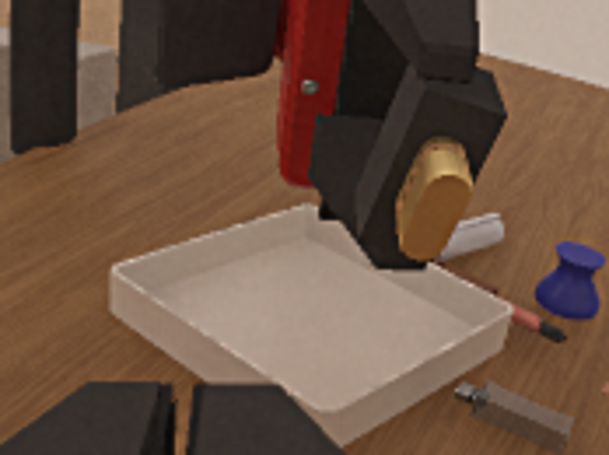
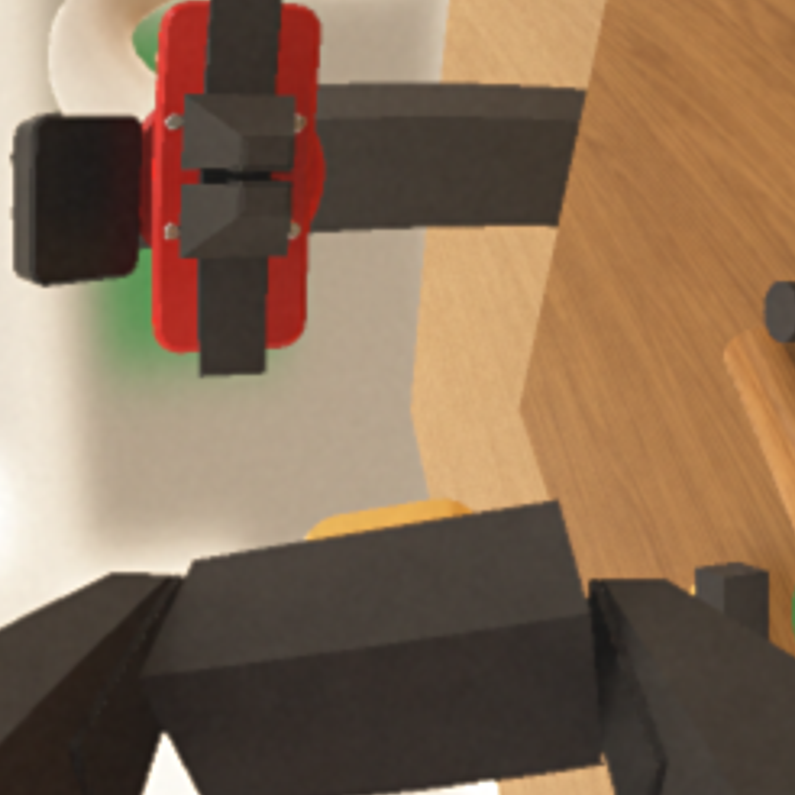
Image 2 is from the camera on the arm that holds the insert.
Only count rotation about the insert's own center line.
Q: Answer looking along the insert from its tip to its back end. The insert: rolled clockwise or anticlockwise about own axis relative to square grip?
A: clockwise

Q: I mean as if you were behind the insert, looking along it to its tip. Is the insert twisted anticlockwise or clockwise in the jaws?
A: anticlockwise

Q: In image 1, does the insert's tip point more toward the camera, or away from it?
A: toward

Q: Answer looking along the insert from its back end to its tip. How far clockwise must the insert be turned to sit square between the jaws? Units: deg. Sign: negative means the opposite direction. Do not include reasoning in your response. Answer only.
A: 11.1
